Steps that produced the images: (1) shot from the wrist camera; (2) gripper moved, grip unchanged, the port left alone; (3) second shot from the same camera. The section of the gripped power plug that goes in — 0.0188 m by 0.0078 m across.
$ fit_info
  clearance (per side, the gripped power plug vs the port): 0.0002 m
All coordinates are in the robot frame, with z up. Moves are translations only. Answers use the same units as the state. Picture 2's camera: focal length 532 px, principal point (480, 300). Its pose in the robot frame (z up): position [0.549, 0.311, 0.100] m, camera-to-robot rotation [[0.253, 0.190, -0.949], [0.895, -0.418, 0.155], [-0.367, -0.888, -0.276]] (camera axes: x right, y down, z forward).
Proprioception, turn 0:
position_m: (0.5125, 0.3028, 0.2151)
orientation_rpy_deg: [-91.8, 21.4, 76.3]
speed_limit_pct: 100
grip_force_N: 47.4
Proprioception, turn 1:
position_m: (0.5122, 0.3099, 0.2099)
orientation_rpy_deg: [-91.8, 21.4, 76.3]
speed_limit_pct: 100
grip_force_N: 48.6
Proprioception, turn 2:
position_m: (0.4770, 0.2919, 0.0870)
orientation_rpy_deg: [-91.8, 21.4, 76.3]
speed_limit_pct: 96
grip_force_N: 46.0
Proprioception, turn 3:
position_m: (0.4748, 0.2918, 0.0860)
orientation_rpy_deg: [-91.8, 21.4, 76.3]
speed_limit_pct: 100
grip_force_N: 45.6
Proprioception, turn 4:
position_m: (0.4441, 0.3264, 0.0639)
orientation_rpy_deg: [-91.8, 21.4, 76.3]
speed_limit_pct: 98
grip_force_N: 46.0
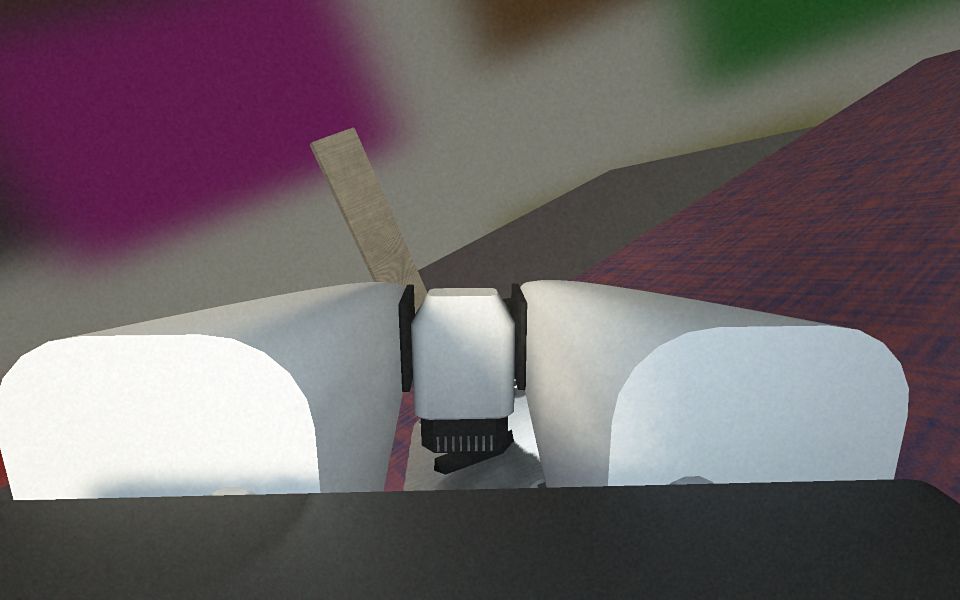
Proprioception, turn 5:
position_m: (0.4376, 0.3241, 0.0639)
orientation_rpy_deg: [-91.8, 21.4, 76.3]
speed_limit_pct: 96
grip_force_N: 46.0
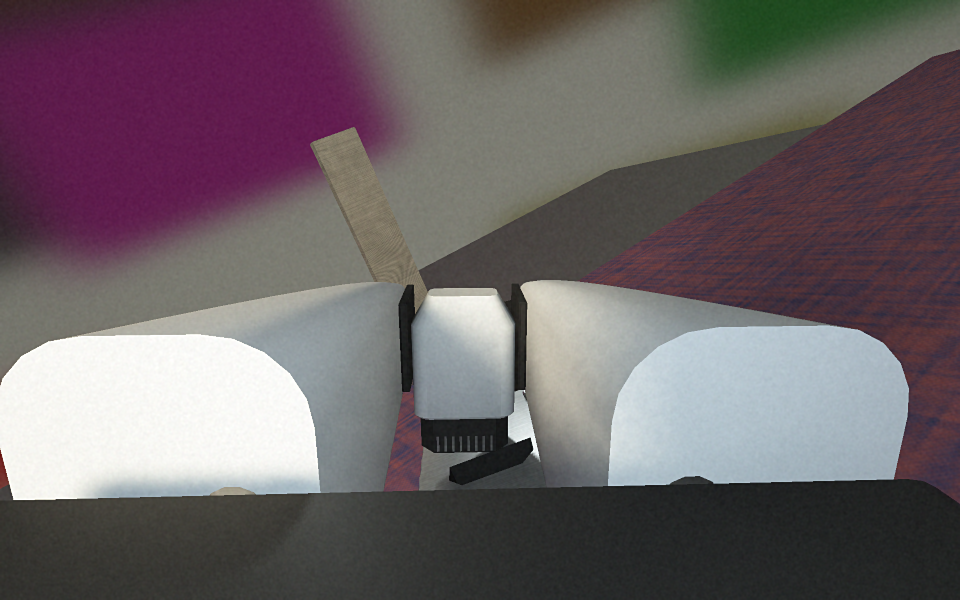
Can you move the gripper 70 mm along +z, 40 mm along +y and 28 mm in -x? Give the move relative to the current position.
(-0.0280, 0.0400, 0.0700)

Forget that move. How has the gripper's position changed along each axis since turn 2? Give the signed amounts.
(-0.0394, 0.0322, -0.0231)
